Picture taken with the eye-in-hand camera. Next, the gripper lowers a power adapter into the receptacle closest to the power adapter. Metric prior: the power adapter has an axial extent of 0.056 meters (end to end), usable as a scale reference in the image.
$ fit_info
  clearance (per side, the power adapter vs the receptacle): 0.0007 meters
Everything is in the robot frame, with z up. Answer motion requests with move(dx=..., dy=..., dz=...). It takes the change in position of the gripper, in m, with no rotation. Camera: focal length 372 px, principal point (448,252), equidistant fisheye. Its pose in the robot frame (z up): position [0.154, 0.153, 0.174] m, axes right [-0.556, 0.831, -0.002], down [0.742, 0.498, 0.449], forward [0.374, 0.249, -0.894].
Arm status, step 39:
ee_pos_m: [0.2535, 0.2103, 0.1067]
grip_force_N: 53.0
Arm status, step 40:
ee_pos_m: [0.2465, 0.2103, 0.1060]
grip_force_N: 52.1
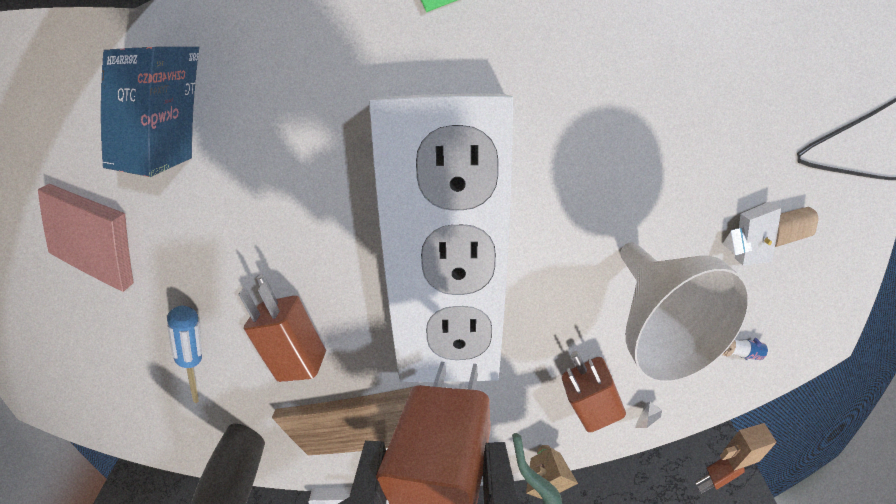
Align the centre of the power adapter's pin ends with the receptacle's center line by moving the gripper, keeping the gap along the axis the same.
move(dx=0.0016, dy=0.0012, dz=0.0000)
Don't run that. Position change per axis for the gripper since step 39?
[-0.0070, 0.0000, -0.0007]
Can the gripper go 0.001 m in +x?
move(dx=0.0010, dy=0.0000, dz=0.0000)
